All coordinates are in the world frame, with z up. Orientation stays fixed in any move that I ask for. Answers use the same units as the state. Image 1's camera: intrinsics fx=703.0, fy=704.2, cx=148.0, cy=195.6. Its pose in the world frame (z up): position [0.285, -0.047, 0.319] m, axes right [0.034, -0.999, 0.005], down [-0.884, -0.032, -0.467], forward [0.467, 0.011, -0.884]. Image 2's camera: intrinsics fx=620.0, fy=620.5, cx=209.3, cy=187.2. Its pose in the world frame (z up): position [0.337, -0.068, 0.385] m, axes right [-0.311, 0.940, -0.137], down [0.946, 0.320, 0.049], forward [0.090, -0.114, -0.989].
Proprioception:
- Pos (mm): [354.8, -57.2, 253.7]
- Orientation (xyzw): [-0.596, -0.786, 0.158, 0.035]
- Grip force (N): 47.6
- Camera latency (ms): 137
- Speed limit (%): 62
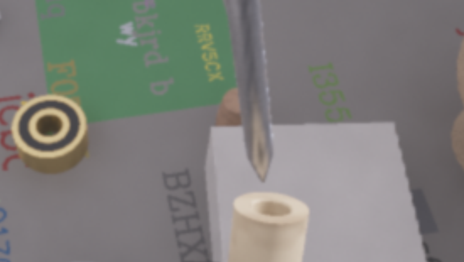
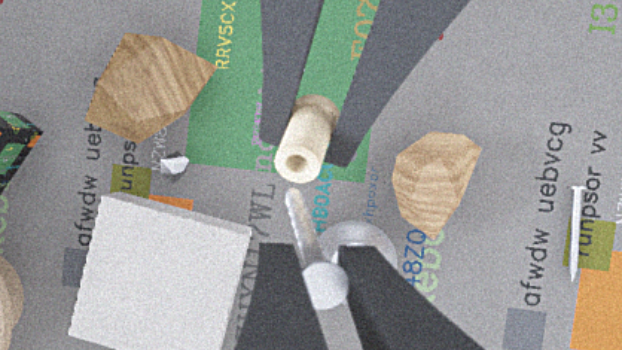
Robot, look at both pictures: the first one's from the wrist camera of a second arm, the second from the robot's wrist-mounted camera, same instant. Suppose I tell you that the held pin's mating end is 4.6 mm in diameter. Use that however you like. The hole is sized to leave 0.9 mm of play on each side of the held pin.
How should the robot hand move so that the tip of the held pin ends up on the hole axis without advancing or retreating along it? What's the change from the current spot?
[-5.8, -0.6, 4.6]
